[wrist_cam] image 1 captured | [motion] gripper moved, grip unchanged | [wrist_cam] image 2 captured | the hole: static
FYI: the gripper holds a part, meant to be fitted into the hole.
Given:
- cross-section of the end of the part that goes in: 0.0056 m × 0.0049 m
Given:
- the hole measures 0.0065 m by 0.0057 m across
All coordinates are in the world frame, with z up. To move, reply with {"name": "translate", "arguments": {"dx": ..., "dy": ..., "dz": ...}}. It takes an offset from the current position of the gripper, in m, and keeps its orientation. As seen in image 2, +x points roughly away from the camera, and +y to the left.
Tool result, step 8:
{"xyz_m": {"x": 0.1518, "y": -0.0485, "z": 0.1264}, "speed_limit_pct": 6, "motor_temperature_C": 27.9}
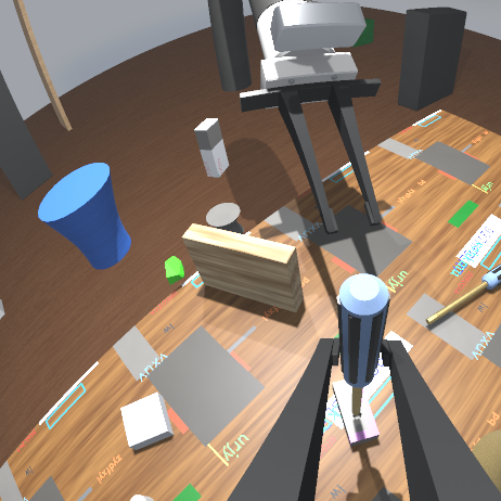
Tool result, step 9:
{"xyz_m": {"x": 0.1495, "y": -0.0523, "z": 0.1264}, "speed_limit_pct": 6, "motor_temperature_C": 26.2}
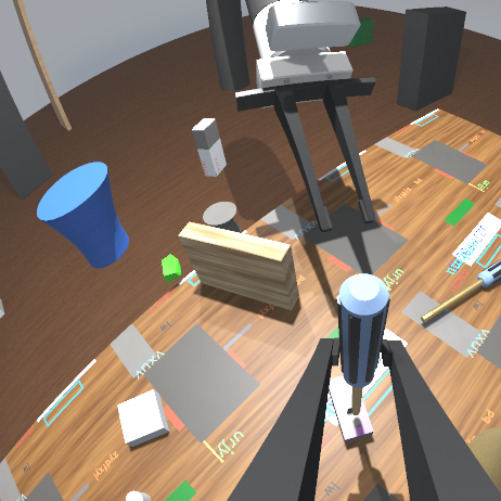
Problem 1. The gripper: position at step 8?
{"x": 0.1518, "y": -0.0485, "z": 0.1264}
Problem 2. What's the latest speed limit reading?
6%
